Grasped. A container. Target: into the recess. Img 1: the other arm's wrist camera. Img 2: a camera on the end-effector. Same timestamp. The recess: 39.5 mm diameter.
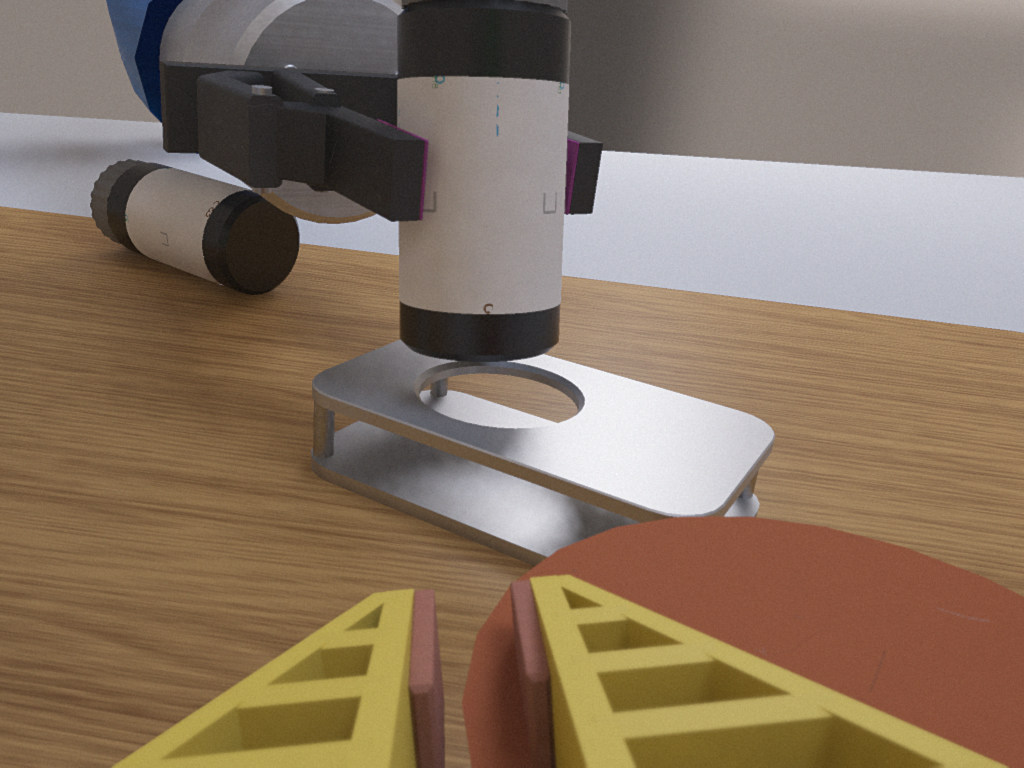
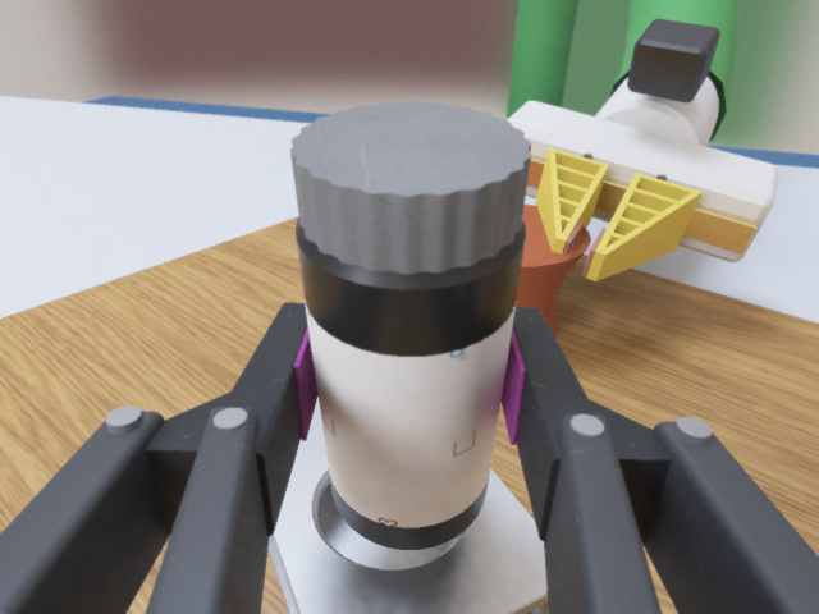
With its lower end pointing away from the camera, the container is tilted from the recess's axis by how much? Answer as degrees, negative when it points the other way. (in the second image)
8

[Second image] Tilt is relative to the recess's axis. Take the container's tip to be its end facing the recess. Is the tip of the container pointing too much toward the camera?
No

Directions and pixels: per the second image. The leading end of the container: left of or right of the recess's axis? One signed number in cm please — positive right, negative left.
0.44

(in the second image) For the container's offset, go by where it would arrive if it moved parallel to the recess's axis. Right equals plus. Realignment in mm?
-4.4 mm

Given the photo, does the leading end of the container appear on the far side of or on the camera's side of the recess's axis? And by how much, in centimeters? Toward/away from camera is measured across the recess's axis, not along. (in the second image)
camera's side, 0.41 cm

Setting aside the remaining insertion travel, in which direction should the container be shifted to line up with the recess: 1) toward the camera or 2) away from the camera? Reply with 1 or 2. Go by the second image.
2

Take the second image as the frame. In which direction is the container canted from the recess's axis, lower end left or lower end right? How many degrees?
right, 1 degree

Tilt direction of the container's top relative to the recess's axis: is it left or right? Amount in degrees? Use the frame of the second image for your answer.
left, 1 degree
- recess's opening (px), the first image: [500, 390]
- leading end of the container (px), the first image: [479, 345]
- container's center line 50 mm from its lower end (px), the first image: [482, 129]
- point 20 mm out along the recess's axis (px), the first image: [507, 313]
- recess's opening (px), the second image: [392, 499]
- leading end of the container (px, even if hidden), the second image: [409, 481]
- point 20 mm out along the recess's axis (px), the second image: [391, 442]
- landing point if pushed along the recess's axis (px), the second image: [408, 511]
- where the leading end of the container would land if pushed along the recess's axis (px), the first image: [475, 387]

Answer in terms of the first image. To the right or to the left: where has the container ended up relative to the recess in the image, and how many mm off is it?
To the left, 6.0 mm

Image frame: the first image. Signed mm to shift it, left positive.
-6.0 mm

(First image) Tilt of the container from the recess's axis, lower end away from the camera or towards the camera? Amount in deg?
towards, 7 degrees

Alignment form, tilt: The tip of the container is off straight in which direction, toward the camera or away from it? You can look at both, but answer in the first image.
The tip is off straight by 7° toward the camera.
